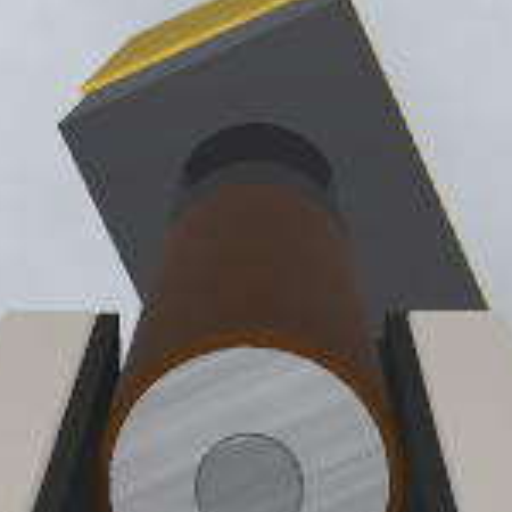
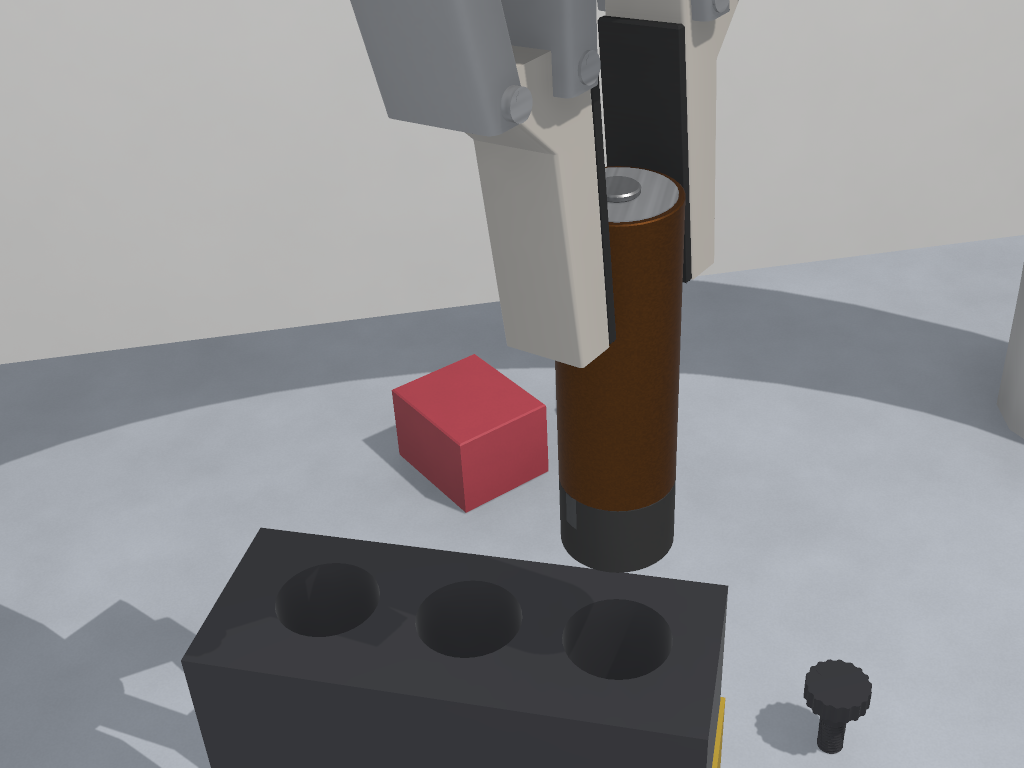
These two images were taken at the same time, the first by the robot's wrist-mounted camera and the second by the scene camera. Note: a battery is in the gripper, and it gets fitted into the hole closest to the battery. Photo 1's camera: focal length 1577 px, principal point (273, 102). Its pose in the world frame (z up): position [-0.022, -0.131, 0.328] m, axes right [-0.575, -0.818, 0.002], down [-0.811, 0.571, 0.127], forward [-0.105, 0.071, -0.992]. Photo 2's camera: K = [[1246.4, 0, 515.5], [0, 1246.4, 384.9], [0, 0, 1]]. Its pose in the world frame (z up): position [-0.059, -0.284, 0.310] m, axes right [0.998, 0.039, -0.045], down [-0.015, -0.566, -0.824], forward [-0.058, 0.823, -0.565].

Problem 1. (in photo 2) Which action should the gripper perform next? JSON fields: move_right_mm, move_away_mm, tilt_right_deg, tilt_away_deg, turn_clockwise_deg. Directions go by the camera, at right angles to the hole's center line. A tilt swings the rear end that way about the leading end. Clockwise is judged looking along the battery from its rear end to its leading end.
{"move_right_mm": 0.1, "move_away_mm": 0.3, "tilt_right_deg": 0, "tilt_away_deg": 0, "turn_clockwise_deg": 0}
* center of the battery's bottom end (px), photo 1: (256, 253)
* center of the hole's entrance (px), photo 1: (256, 207)
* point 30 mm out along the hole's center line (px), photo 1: (254, 259)
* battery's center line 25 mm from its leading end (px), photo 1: (255, 311)
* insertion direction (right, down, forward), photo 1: [0.00, -0.13, 0.99]
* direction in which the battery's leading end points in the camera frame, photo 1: [0.00, -0.13, 0.99]
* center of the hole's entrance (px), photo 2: (617, 638)
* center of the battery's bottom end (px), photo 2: (617, 535)
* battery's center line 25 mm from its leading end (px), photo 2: (617, 427)
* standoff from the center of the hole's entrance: 27.2 mm
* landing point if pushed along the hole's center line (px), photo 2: (617, 638)
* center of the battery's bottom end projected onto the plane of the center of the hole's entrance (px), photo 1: (258, 206)

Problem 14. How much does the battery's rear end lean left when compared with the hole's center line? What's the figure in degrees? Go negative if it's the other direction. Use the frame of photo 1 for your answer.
0

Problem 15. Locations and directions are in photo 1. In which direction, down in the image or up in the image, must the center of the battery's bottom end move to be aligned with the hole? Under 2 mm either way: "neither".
neither
